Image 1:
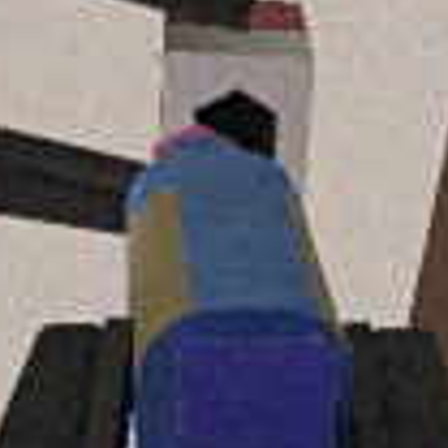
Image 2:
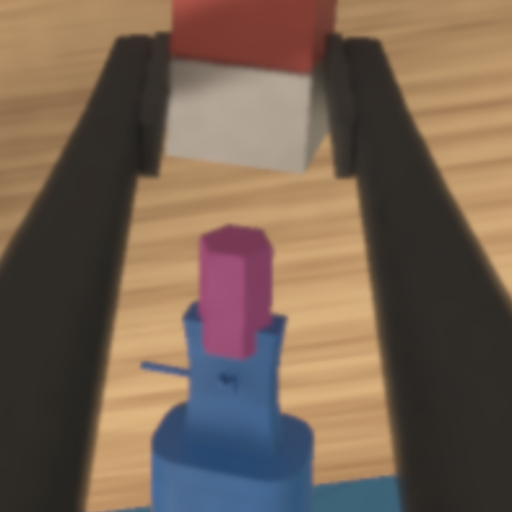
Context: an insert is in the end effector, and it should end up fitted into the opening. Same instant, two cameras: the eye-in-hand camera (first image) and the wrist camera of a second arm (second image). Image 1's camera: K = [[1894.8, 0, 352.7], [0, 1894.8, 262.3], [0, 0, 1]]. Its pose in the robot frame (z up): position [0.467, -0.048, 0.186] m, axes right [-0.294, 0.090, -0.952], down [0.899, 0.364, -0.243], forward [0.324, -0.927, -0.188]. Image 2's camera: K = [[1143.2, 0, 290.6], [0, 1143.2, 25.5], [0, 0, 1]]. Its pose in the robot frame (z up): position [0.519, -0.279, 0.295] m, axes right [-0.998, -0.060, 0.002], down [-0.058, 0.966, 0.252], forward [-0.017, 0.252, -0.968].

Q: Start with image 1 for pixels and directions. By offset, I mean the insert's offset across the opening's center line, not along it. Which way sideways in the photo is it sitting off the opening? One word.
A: left
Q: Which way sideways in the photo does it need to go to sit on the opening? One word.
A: right
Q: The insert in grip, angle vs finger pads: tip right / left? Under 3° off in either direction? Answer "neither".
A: Left
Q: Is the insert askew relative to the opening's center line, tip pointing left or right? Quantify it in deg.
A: Left, 2°
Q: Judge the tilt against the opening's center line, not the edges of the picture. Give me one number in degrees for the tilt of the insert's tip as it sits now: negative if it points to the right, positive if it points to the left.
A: +2°
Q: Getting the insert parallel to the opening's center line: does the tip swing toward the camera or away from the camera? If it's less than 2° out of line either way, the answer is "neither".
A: neither
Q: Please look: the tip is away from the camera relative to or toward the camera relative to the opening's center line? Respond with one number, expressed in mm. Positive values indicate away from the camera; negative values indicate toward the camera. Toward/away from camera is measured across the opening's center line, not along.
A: -0.3
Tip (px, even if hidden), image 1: [195, 168]
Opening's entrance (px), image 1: [235, 134]
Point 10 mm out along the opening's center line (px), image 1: [238, 166]
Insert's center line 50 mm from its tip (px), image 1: [231, 377]
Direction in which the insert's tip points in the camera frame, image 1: [-0.13, -0.34, 0.93]
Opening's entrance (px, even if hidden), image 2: [250, 143]
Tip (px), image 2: [236, 239]
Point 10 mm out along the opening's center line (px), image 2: [246, 219]
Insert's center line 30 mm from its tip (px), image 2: [232, 453]
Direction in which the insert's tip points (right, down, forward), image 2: [0.03, -0.96, -0.28]
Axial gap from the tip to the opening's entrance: 10.9 mm
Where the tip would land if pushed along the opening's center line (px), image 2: [240, 154]
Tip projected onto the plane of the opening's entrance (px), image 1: [194, 133]
